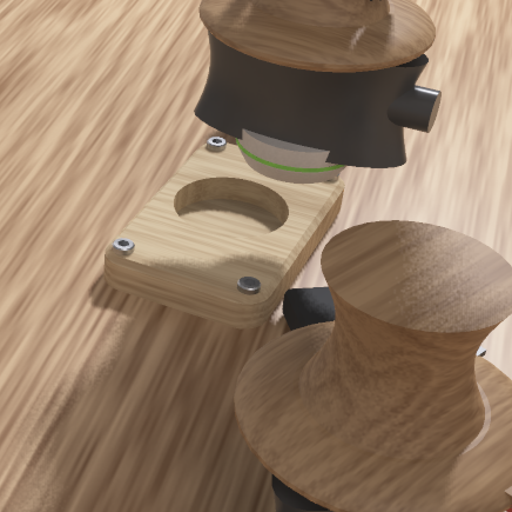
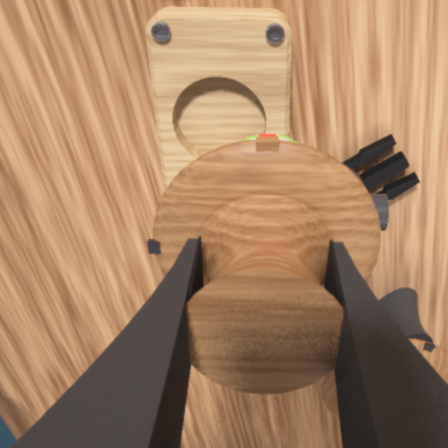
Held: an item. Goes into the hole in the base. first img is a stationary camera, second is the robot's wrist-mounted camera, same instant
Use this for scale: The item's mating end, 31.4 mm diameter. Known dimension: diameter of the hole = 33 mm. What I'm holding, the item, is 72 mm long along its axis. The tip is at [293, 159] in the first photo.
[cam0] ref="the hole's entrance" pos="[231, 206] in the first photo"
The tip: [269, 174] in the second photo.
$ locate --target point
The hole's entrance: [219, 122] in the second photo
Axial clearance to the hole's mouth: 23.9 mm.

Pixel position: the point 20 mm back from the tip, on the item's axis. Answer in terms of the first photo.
[304, 90]
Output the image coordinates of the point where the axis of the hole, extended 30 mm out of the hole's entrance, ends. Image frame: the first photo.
[242, 111]
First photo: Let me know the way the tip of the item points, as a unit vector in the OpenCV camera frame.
[-0.04, 0.83, 0.56]
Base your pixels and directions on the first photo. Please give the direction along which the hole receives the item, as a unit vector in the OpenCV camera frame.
[-0.03, 0.82, 0.58]
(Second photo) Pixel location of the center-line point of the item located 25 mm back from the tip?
[267, 215]
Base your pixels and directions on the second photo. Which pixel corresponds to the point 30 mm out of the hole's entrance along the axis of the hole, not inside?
[209, 161]
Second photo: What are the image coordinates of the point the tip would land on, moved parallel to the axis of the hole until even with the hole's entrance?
[270, 142]
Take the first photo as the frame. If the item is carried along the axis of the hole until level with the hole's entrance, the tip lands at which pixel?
[281, 235]
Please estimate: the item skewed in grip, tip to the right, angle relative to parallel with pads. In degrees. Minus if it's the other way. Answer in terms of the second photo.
+1
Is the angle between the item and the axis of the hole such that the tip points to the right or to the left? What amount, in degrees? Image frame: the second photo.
0°
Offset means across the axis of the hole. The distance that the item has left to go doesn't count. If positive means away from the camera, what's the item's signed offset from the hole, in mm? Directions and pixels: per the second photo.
+4.7 mm
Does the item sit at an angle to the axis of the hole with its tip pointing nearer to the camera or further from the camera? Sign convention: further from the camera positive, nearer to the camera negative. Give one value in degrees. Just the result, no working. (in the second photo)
+1
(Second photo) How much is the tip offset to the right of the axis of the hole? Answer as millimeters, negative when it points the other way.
+18.7
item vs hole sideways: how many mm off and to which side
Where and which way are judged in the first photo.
15.0 mm, right
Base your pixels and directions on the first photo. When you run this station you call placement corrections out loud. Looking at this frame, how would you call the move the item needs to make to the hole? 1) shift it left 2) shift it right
1
